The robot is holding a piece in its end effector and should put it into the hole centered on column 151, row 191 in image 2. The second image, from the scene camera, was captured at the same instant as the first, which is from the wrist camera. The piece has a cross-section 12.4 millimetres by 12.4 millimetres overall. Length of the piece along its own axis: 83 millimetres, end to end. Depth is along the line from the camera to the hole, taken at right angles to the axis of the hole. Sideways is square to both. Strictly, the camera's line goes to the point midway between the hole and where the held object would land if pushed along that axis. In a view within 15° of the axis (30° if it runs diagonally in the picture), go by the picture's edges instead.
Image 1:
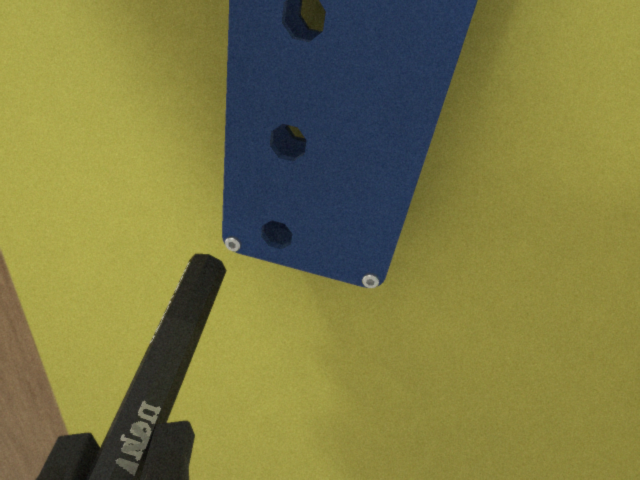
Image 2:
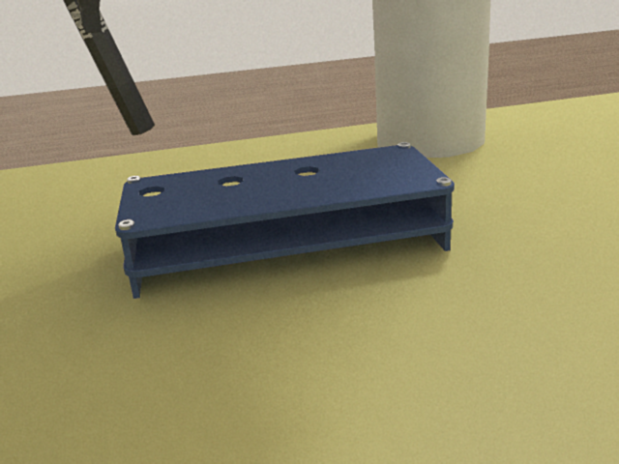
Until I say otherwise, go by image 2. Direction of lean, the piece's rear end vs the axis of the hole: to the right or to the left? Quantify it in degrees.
15° left
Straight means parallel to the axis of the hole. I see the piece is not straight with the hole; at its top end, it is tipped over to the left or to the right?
It is tipped to the left.
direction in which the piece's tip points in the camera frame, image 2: [0.30, 0.80, 0.52]
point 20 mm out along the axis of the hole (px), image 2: (144, 152)
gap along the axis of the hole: 27 mm
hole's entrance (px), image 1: (276, 235)
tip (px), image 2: (143, 129)
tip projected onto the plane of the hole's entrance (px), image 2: (152, 179)
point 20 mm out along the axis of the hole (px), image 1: (260, 264)
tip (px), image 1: (208, 264)
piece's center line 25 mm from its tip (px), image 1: (181, 327)
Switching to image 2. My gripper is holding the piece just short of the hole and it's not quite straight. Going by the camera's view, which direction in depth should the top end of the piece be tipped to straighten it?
Away from the camera
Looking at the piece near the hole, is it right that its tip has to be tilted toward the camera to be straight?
Yes
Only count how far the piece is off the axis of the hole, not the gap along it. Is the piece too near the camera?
No
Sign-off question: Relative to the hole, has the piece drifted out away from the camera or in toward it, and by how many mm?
Out away from the camera, 16 mm
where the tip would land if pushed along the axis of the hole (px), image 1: (237, 224)
